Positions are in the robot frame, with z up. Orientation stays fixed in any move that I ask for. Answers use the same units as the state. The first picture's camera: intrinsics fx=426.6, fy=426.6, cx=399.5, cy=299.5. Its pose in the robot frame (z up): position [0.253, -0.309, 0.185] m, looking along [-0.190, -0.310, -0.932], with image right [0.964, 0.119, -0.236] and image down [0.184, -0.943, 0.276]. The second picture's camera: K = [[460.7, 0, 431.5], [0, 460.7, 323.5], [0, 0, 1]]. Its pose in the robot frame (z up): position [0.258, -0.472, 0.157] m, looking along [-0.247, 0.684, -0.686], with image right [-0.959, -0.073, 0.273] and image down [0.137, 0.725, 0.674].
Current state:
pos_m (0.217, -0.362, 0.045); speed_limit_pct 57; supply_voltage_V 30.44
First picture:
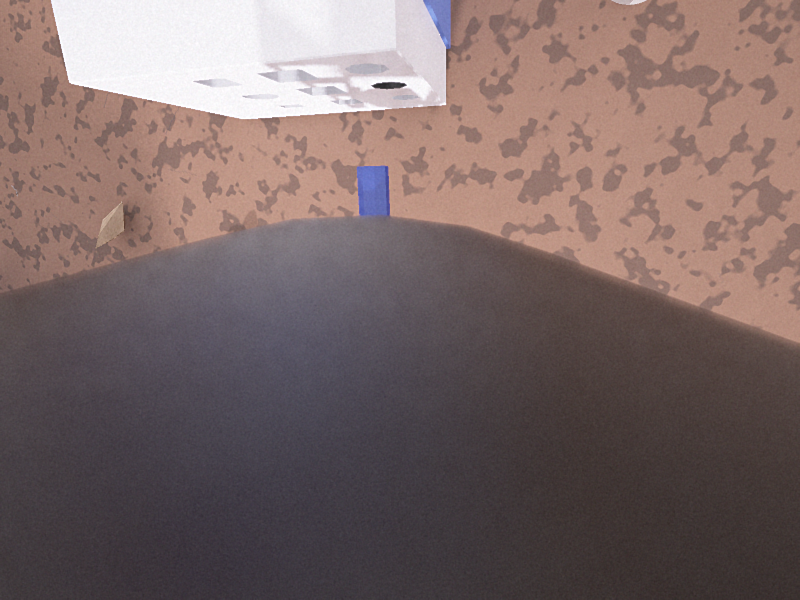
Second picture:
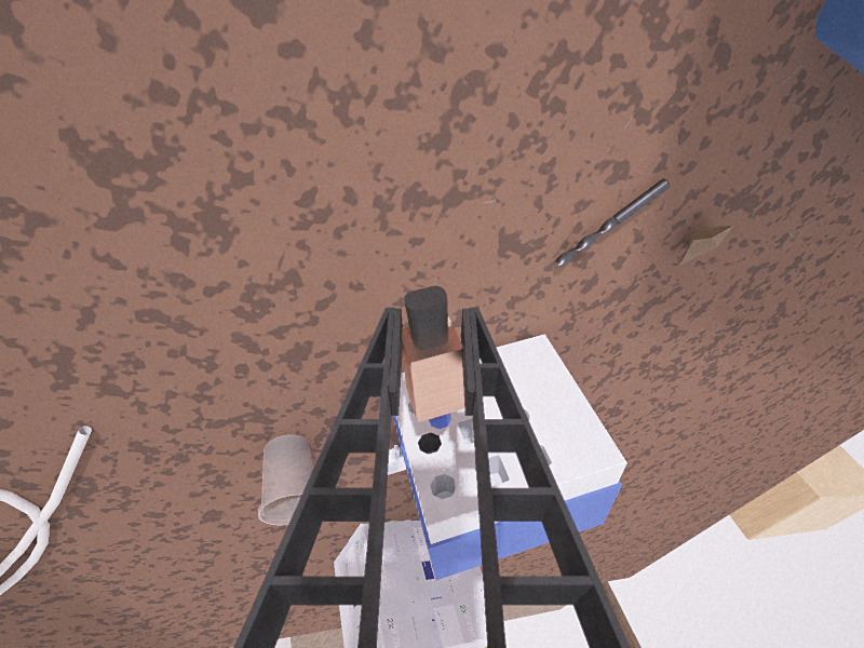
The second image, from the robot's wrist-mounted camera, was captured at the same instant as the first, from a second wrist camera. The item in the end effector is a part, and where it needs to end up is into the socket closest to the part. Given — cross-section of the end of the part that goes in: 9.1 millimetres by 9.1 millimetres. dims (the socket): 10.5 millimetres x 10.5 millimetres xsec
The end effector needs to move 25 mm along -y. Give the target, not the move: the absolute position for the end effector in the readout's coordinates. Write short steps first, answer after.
Now at (0.217, -0.362, 0.045)
Move by (0.000, -0.025, 0.000)
x: 0.217 + 0.000 = 0.217
y: -0.362 - 0.025 = -0.387
z: 0.045 + 0.000 = 0.045
So: (0.217, -0.387, 0.045)
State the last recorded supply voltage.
30.44 V
